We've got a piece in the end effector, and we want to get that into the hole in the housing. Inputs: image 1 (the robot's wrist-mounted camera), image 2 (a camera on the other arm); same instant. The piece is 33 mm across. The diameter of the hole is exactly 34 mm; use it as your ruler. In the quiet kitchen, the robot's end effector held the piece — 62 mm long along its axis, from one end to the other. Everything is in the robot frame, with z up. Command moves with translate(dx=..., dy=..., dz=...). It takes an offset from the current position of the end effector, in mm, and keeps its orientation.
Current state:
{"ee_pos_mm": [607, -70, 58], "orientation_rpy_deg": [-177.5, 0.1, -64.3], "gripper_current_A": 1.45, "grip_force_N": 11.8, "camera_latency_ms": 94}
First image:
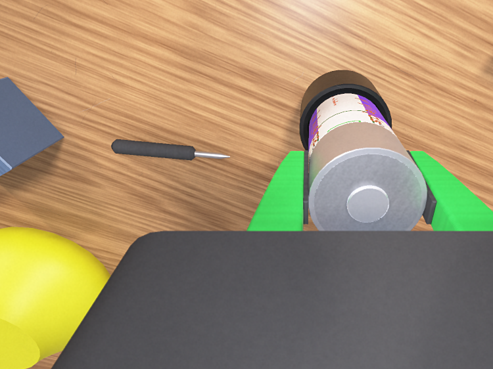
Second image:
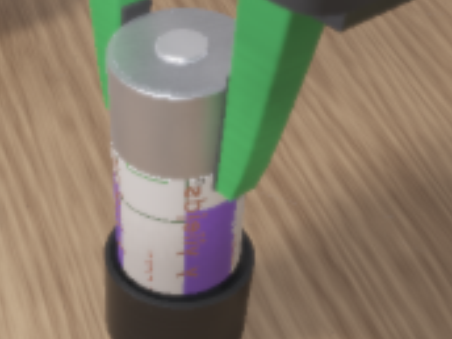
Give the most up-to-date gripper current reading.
1.45 A
